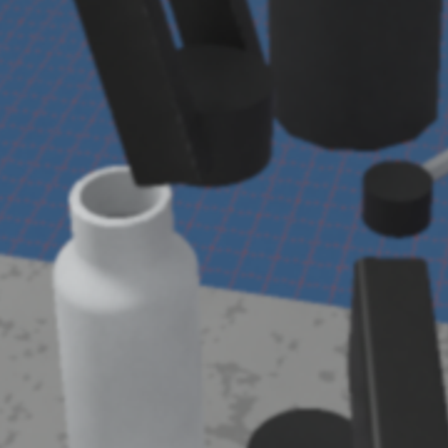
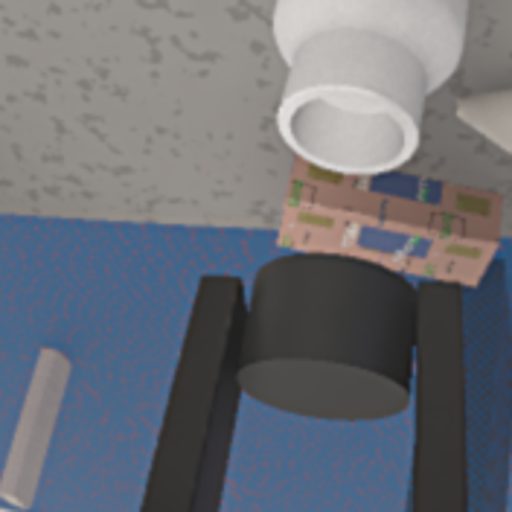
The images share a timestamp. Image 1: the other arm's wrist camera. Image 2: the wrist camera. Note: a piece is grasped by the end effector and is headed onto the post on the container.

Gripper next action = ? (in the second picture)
Tilt the piece's tail end 2° left, pivoting on its leading end. Shift the piece 3 mm left and 19 mm towards the camera. Then guide it straight on.
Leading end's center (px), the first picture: x=207, y=151
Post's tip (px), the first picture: x=120, y=194
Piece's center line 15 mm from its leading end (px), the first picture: x=208, y=82
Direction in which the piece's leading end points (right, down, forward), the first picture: [-0.02, 0.89, 0.46]
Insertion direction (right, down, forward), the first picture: [0.02, 0.88, 0.48]
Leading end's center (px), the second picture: x=336, y=291
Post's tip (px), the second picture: x=347, y=133
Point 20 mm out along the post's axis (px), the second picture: x=321, y=258
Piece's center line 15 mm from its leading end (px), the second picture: x=323, y=386
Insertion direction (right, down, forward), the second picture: [0.12, -0.78, 0.61]
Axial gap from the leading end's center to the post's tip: 15 mm
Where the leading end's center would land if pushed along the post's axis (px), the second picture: x=352, y=207
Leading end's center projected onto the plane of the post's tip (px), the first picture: x=209, y=215
